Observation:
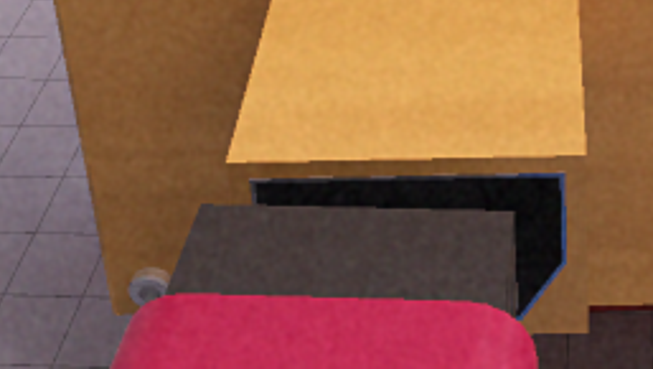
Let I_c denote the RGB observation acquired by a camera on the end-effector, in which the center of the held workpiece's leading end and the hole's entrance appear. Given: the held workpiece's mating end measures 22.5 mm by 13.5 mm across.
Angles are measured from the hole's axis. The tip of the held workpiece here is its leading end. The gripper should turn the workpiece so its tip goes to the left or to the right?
So the tip goes to the left.

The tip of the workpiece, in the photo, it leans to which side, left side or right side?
right

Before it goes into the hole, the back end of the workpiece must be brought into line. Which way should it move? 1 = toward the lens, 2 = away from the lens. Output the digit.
2

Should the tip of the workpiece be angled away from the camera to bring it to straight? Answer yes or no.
no

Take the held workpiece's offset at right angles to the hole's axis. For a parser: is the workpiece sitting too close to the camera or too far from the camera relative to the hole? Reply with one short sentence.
It is too close to the camera.
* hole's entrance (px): [412, 250]
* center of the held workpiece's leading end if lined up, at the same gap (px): [407, 308]
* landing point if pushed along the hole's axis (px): [370, 222]
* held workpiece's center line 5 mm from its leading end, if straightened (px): [355, 337]
